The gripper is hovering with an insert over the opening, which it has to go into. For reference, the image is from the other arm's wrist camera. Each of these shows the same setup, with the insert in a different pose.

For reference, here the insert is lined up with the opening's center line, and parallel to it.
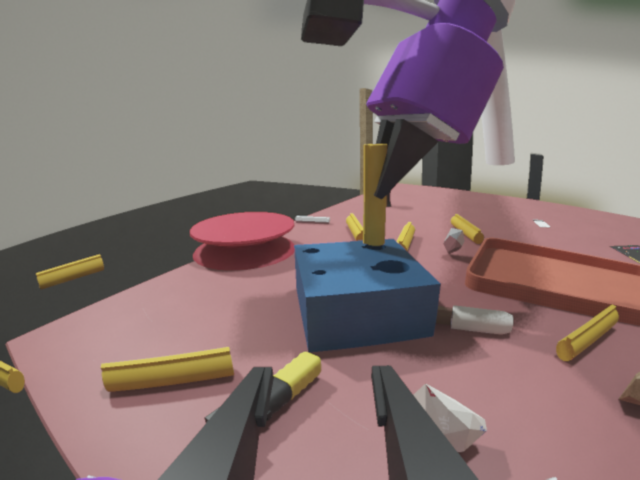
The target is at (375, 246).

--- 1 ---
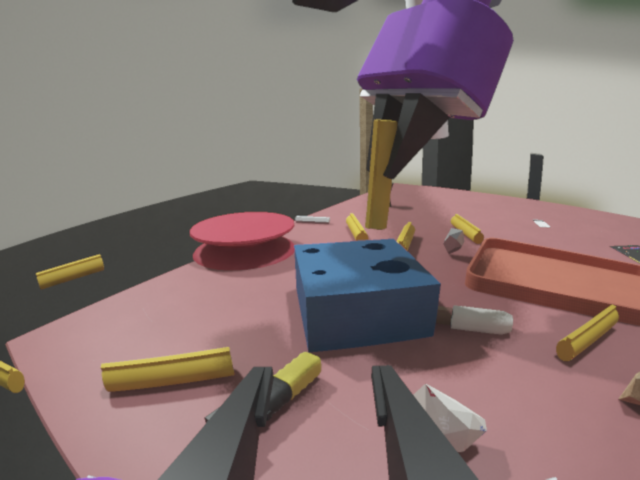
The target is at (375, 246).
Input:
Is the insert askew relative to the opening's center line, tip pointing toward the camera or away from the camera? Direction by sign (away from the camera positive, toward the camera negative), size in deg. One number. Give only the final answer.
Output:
3

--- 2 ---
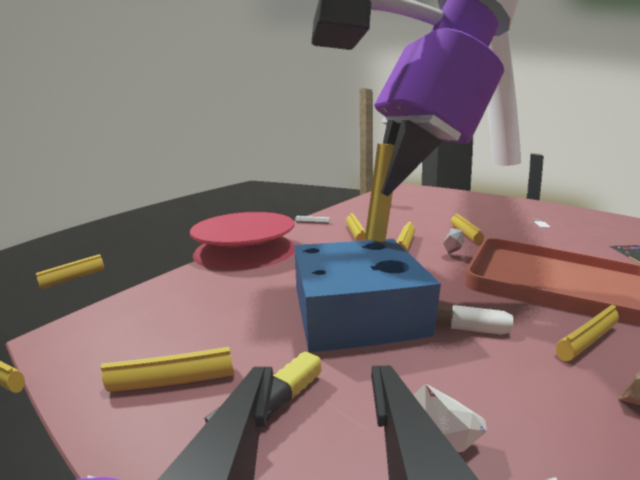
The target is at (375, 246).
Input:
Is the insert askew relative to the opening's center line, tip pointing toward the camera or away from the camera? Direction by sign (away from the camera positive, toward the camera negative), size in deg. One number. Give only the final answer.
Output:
-6
